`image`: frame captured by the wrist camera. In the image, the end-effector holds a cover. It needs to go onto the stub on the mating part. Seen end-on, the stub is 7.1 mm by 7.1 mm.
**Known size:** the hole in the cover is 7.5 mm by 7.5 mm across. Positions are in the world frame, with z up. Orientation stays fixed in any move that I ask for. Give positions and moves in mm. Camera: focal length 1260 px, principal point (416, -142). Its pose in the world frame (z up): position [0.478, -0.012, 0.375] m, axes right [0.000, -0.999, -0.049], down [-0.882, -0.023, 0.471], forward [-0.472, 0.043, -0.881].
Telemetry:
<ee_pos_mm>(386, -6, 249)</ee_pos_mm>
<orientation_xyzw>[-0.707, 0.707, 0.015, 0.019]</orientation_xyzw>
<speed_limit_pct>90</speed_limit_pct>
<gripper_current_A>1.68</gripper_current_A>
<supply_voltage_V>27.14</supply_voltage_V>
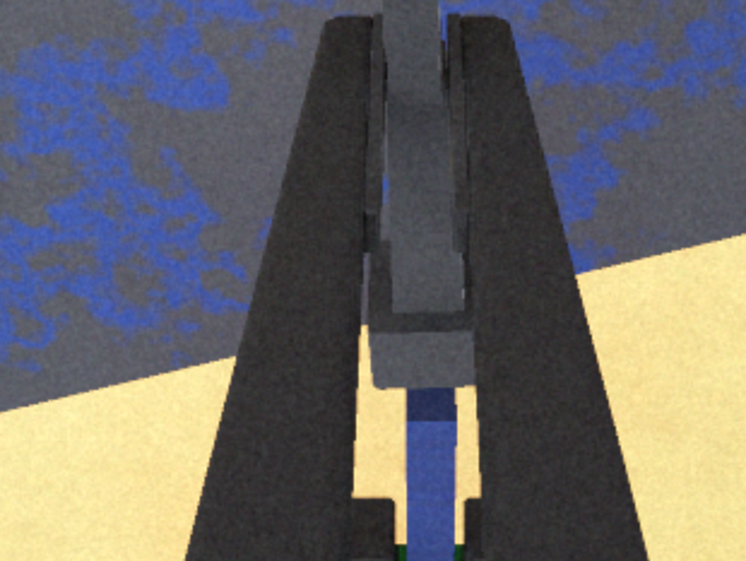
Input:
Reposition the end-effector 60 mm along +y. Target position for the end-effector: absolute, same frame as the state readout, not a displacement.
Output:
(386, 54, 249)

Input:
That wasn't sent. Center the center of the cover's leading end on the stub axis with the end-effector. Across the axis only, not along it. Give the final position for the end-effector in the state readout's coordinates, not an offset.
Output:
(386, -6, 249)
